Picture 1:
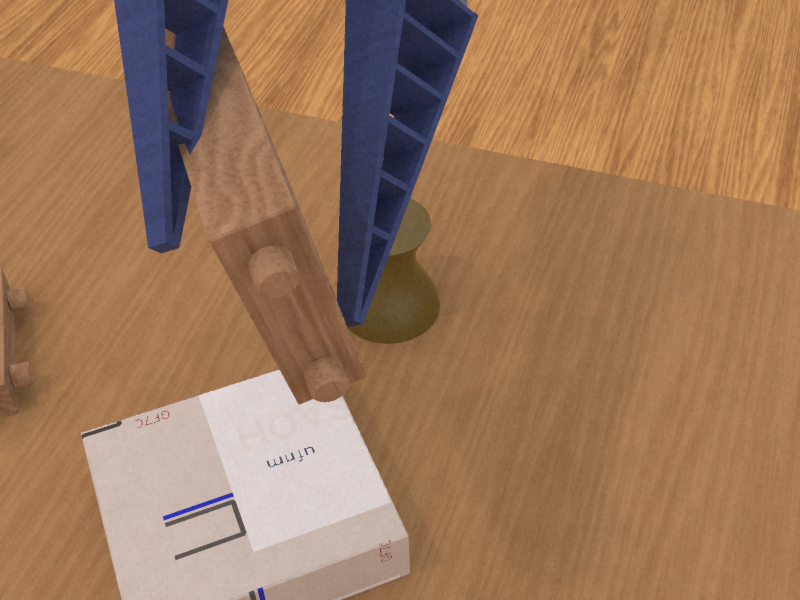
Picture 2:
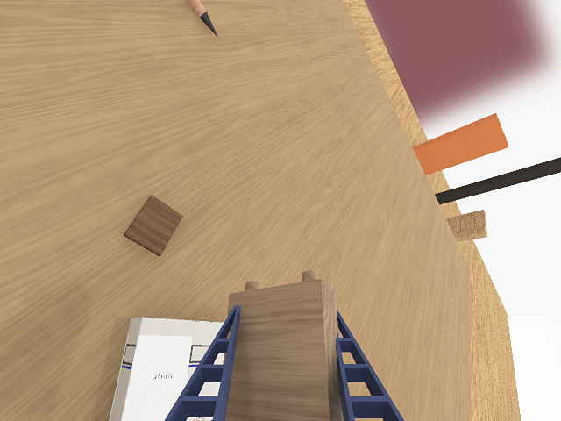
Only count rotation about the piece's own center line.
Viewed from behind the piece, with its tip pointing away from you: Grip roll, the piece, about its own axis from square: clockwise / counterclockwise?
counterclockwise
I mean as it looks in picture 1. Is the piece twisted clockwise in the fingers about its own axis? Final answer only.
yes
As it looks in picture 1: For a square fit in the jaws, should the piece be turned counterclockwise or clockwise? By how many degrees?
31.0° counterclockwise
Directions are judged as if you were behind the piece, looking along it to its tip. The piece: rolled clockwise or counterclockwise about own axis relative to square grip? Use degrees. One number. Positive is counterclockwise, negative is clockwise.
31.0
